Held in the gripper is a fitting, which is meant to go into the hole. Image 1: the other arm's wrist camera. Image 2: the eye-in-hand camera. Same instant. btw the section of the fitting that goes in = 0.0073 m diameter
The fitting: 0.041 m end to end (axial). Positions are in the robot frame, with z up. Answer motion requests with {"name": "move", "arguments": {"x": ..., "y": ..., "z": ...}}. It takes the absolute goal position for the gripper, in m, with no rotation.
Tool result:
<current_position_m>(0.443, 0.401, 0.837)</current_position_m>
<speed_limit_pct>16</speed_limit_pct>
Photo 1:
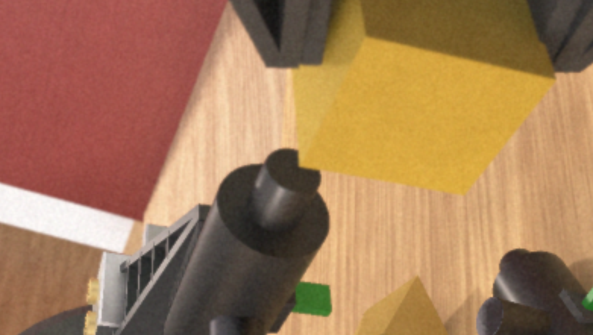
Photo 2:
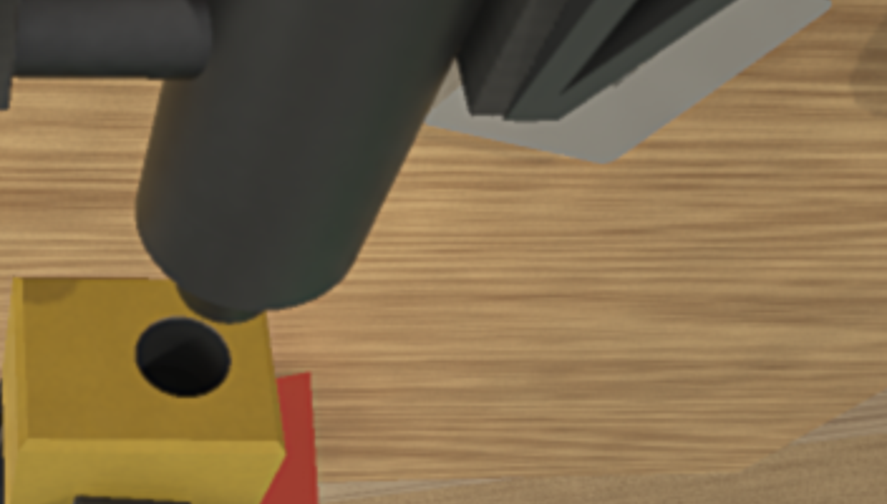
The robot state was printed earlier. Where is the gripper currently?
(0.443, 0.401, 0.837)
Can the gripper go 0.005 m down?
{"name": "move", "arguments": {"x": 0.443, "y": 0.401, "z": 0.832}}
